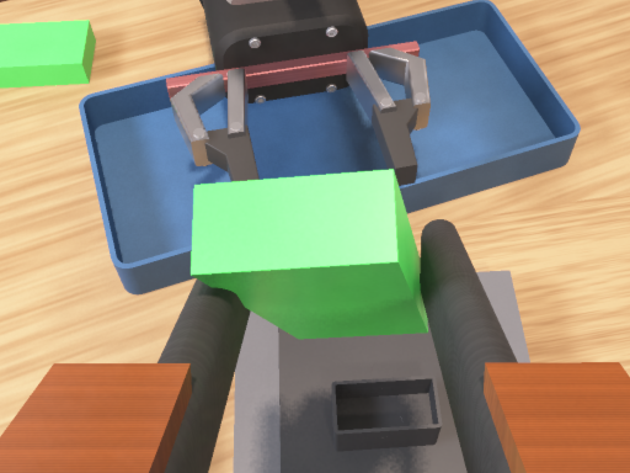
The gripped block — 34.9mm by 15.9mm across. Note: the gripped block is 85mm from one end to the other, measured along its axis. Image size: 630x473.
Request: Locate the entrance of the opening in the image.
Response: (386, 404)
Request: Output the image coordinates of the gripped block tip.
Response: (361, 306)
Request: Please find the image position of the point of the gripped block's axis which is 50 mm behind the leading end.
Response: (329, 266)
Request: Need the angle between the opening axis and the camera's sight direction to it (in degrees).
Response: 21°
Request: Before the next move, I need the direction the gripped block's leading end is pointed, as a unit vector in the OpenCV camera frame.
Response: [0.15, 0.32, 0.93]
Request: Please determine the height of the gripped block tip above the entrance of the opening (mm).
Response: 83.1 mm
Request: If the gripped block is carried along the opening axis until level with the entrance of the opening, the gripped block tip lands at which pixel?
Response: (356, 414)
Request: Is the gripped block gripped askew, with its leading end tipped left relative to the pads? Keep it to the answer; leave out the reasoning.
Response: no
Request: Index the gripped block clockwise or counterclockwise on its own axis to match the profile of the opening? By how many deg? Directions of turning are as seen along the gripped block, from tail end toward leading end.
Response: counterclockwise, 4°
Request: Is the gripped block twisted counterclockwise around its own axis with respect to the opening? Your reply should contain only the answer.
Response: no
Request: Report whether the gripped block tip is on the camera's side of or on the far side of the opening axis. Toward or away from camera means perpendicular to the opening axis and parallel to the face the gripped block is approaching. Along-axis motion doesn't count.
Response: camera's side
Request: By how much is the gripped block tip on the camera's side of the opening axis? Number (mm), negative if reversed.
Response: +5.1
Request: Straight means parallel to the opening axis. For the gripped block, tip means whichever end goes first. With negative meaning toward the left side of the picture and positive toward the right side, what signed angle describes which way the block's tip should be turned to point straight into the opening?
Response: -7°
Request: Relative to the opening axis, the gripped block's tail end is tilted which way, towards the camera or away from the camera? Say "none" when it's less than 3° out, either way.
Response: towards
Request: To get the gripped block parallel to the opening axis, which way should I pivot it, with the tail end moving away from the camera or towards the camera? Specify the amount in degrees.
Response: away, 19°
